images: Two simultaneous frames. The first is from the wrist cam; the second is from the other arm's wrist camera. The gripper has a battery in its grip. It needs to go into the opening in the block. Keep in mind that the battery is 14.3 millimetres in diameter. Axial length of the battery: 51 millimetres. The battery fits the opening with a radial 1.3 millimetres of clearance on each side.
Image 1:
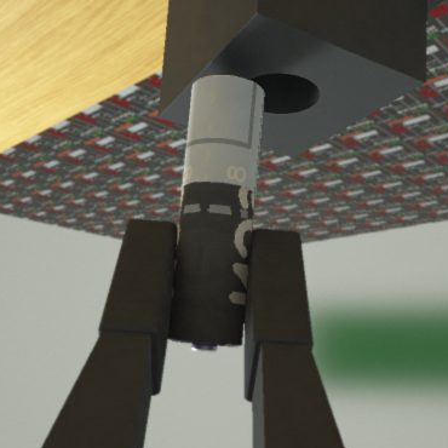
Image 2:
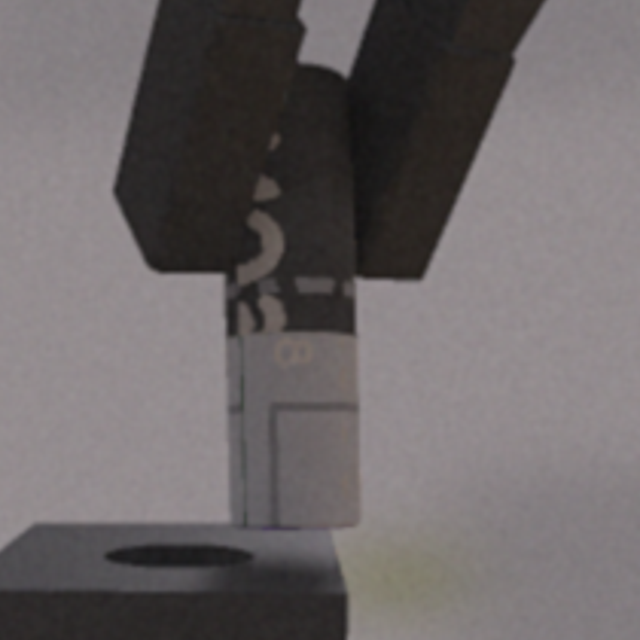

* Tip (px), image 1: (228, 89)
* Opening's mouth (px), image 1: (279, 94)
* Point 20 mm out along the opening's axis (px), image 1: (274, 185)
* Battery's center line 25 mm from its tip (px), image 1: (216, 214)
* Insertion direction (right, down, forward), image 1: [0.07, -0.98, 0.17]
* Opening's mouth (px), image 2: (178, 555)
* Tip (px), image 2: (295, 526)
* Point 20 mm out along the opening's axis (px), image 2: (178, 374)
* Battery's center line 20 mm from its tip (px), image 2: (291, 342)
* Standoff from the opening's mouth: 3.6 mm
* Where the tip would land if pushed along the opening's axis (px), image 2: (294, 559)
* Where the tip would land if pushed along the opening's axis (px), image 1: (229, 72)
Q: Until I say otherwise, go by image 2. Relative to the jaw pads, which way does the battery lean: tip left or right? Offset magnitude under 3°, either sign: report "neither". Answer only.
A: neither
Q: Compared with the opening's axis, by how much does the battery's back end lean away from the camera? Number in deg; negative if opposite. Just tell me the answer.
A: 6
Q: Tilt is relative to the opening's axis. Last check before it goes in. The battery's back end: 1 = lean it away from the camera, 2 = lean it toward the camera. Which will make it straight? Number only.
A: 2
